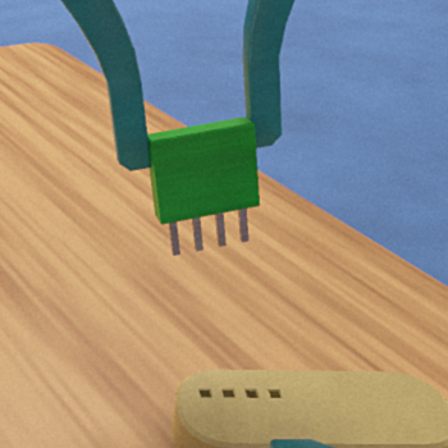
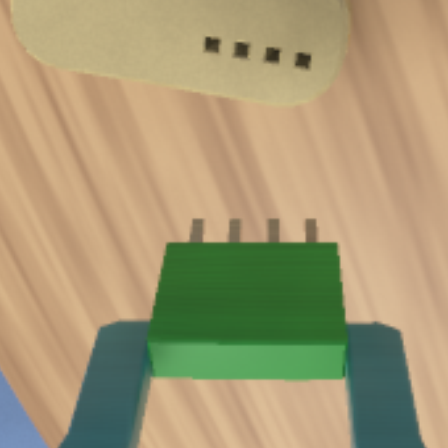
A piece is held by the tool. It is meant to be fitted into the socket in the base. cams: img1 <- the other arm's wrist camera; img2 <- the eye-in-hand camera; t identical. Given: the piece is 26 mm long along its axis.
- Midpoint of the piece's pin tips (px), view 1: (210, 247)
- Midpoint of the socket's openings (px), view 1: (240, 393)
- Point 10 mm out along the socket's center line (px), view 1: (246, 356)
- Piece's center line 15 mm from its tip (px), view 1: (204, 181)
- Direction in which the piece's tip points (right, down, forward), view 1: [0.14, 0.90, 0.41]
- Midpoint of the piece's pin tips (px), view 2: (254, 222)
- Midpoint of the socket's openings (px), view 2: (256, 52)
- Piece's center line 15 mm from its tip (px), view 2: (250, 295)
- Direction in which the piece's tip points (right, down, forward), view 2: [0.02, -0.53, 0.85]
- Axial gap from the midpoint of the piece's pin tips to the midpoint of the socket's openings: 26.1 mm
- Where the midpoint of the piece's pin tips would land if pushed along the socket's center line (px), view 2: (284, 159)
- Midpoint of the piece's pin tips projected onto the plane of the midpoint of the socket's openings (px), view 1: (197, 343)

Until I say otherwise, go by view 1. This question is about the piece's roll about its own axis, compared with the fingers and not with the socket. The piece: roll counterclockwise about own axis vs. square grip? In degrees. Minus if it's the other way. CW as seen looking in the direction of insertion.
0

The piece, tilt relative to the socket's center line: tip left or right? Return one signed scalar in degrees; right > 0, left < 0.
12

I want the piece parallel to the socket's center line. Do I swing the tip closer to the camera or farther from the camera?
Farther

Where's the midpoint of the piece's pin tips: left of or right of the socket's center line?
Left

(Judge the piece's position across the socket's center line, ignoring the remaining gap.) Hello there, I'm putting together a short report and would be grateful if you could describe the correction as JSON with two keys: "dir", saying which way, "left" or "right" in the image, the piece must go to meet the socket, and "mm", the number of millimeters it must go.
{"dir": "right", "mm": 11.1}

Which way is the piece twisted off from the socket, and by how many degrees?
Counterclockwise, 7°

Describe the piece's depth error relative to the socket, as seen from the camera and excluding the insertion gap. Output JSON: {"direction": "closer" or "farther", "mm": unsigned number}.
{"direction": "farther", "mm": 15.1}

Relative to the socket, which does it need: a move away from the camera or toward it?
toward
